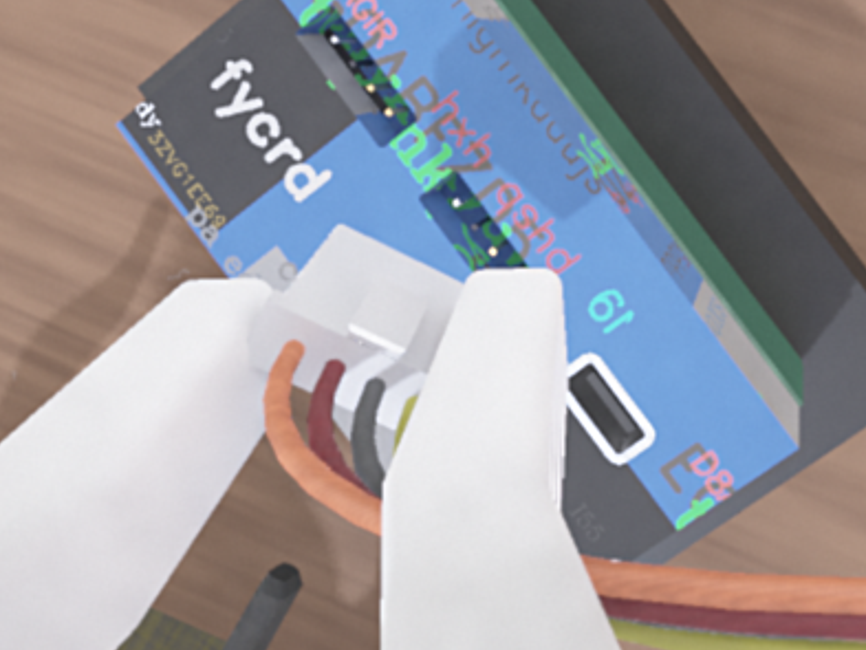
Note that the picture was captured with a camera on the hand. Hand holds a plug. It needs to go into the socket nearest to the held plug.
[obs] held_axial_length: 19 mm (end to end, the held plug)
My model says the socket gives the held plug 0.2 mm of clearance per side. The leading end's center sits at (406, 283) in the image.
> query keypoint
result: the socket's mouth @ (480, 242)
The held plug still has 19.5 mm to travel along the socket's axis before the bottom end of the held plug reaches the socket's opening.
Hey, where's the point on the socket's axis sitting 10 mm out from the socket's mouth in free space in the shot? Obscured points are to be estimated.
(452, 260)
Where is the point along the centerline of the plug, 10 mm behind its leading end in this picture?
(381, 329)
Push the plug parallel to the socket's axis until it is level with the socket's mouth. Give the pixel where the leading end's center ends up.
(466, 244)
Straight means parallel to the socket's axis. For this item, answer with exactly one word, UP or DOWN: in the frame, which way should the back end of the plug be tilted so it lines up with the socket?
UP
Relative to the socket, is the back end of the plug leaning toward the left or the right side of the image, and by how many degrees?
Toward the right side, 8.1 degrees
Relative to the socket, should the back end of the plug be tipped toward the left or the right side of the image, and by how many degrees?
Toward the left side, 8.1 degrees
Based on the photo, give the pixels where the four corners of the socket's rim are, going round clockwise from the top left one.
(416, 198), (455, 167), (543, 286), (504, 315)
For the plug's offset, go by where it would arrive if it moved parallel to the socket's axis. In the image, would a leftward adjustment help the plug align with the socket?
No
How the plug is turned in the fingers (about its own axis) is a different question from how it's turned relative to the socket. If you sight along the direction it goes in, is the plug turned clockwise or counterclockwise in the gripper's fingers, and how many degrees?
Clockwise, 31.8 degrees
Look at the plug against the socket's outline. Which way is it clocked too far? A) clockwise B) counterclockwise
B
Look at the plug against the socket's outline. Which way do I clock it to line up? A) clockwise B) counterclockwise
A
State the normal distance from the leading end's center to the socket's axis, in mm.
2.0
